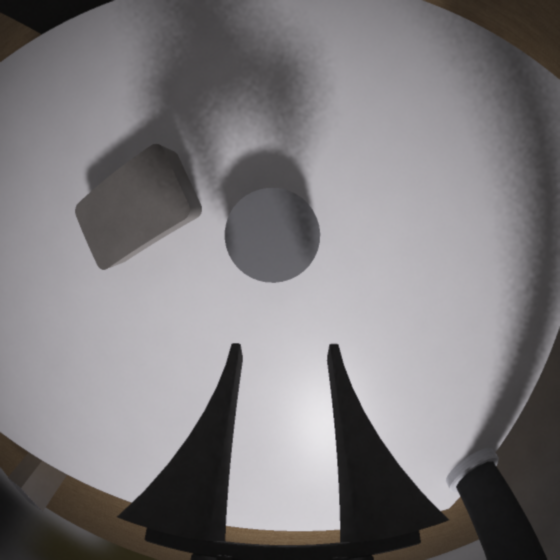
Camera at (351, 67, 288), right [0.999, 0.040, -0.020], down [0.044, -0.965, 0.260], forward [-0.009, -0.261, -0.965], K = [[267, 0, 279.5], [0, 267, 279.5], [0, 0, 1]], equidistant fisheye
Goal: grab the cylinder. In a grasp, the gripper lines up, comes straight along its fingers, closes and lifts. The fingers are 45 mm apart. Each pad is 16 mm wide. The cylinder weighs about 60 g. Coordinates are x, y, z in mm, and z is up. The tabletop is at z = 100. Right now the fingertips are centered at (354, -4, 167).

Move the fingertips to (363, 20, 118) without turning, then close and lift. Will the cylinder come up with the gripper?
No.

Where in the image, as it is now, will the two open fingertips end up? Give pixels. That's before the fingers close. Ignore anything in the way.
(266, 282) and (334, 282)
